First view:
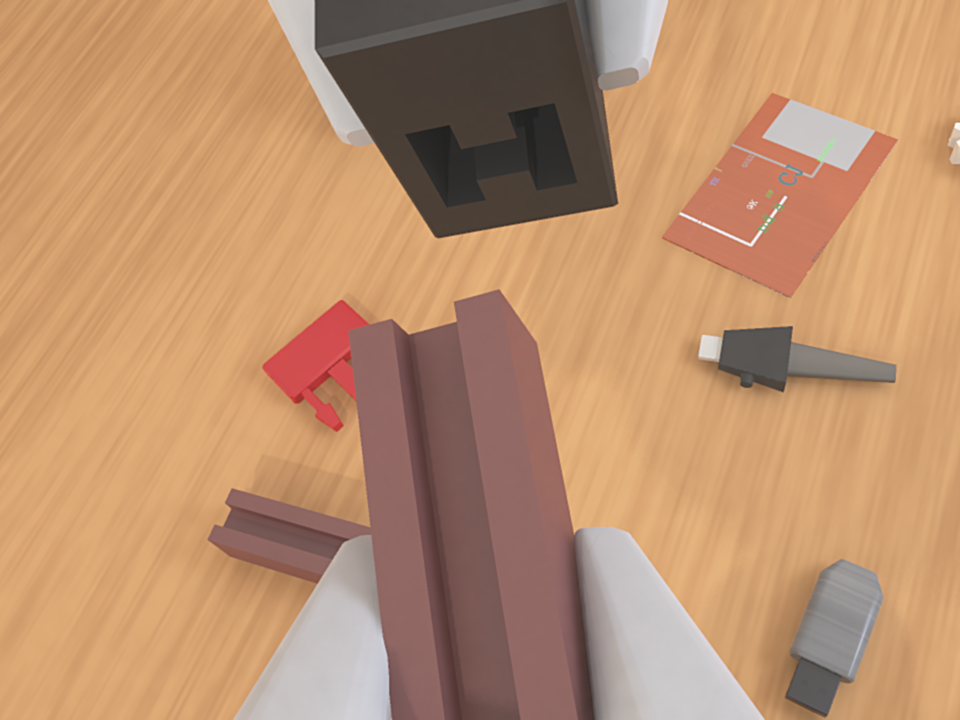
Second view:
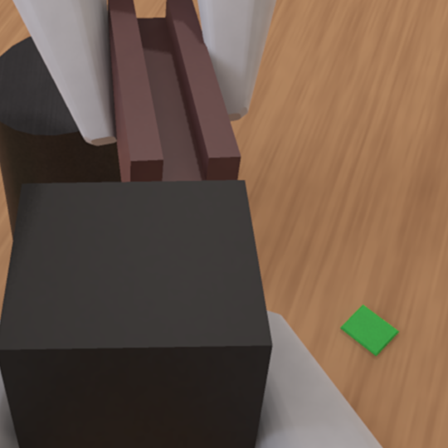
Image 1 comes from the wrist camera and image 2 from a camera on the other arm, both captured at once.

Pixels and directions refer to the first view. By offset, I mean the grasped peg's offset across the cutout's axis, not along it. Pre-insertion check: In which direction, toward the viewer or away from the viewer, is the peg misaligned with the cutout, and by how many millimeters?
Away from the viewer, 1.9 mm
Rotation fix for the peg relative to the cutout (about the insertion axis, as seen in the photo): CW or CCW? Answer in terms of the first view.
CW
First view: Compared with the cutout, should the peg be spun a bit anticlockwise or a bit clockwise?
clockwise
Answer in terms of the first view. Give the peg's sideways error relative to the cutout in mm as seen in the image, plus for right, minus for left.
-7.8 mm
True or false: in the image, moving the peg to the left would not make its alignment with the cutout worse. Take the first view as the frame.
False
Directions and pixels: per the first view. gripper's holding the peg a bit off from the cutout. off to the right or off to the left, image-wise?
to the left
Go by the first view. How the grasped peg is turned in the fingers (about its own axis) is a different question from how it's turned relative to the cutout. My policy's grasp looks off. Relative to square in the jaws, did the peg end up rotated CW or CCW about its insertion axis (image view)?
CCW
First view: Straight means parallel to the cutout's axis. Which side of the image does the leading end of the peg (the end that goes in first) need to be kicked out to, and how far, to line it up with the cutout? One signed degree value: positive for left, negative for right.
-5°
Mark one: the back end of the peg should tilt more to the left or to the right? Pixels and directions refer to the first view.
left
